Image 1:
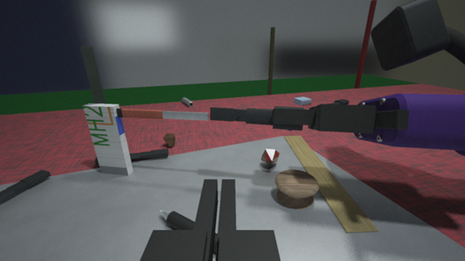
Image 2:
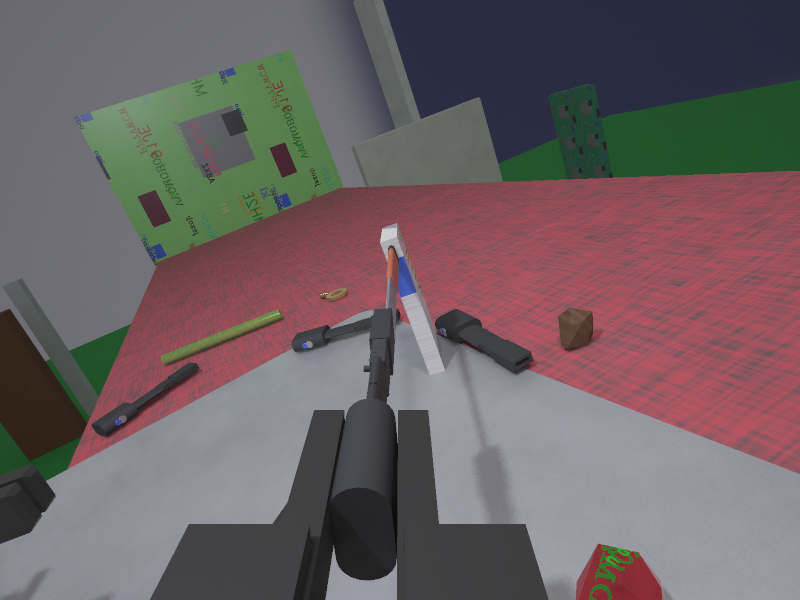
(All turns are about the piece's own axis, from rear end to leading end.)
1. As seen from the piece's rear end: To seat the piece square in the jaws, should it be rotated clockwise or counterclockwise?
Clockwise
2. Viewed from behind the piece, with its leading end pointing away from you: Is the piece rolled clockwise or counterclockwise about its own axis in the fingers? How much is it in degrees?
Counterclockwise, 4 deg
